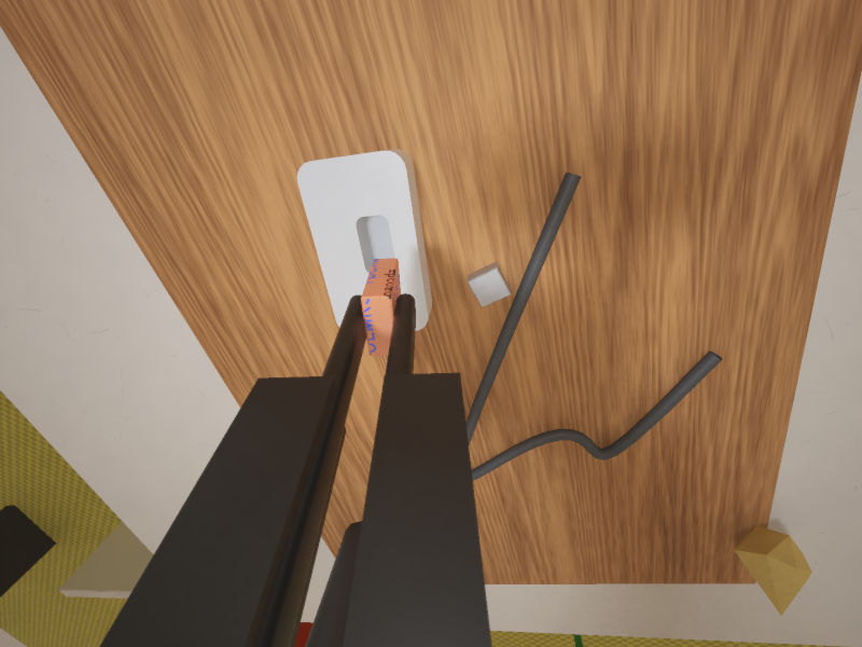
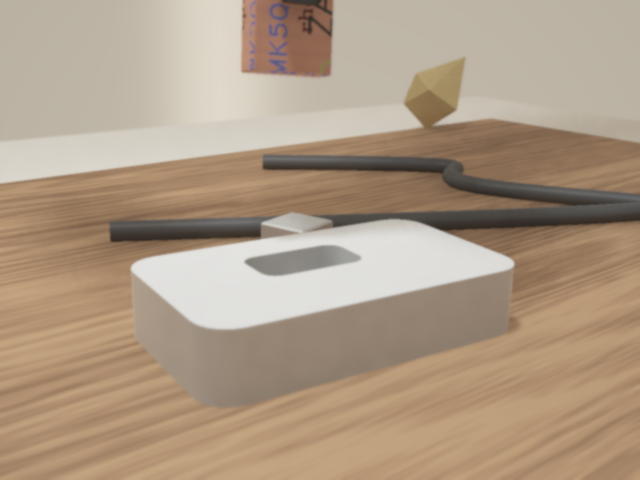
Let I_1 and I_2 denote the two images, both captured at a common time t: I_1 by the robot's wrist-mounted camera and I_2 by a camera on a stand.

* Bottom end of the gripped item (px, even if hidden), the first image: [388, 285]
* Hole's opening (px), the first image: [376, 246]
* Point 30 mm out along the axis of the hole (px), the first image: [356, 267]
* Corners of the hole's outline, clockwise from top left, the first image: [354, 217], [387, 214], [397, 273], [366, 275]
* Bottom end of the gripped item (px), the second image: [286, 74]
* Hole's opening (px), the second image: [303, 259]
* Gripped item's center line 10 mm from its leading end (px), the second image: [287, 33]
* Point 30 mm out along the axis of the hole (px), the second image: [305, 138]
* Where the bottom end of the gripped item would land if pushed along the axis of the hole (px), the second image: [285, 240]
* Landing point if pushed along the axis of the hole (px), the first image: [410, 250]

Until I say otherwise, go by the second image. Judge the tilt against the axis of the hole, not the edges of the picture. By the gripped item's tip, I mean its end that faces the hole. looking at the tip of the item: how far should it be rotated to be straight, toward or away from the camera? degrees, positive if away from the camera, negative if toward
+9°

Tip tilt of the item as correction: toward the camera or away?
As correction, the tip should be tilted 9° away from the camera.

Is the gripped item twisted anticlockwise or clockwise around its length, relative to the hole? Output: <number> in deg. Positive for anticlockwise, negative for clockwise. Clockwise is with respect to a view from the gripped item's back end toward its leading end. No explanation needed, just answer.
-6

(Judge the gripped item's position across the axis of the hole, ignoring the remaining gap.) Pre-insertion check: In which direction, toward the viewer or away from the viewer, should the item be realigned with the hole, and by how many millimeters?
Toward the viewer, 15.4 mm

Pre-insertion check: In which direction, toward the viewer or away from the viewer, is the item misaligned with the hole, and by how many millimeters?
Away from the viewer, 15.4 mm

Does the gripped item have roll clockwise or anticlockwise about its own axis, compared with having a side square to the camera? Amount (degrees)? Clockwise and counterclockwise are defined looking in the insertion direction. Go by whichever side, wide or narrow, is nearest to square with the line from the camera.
24° anticlockwise

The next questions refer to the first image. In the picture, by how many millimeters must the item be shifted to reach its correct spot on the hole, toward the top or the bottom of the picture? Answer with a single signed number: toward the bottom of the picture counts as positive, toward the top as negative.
-1.6 mm

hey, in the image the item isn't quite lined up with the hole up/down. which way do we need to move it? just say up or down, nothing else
up
